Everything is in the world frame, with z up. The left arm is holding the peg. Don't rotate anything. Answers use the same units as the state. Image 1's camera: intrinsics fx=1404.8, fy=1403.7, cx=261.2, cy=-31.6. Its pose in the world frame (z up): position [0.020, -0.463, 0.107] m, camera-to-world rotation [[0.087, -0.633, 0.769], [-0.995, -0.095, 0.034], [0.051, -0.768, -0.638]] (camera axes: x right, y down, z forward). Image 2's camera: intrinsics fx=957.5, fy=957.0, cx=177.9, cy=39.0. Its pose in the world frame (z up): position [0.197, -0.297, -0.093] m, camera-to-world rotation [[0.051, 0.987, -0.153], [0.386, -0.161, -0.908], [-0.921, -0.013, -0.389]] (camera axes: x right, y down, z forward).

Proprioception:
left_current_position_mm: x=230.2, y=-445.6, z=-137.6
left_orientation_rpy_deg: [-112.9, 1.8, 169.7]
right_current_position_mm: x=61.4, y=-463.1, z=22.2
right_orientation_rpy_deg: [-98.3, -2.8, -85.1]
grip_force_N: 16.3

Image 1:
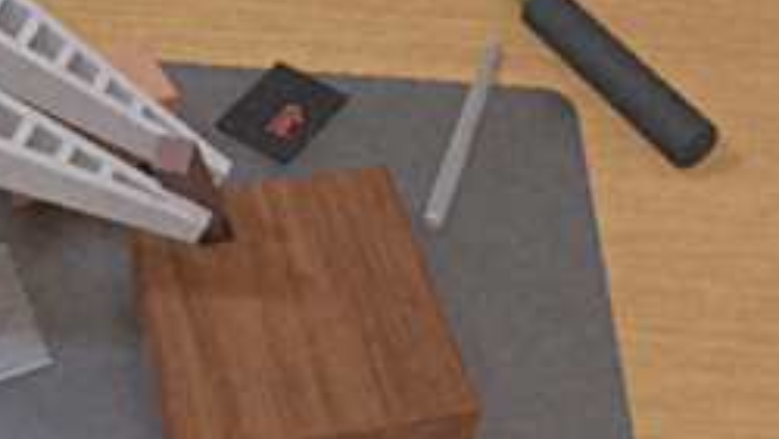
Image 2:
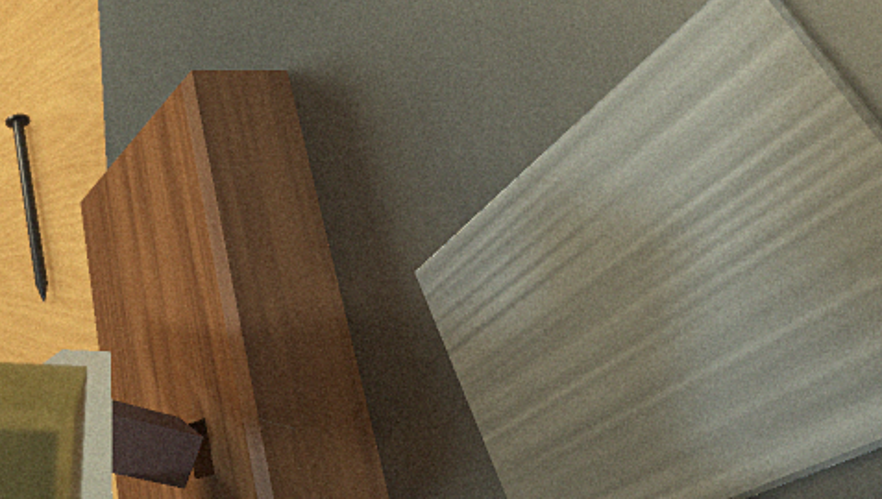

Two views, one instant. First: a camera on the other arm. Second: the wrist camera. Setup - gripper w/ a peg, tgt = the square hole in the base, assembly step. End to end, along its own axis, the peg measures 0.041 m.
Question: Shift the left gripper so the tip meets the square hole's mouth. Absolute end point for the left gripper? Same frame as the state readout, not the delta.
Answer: x=230.8, y=-448.1, z=-141.6
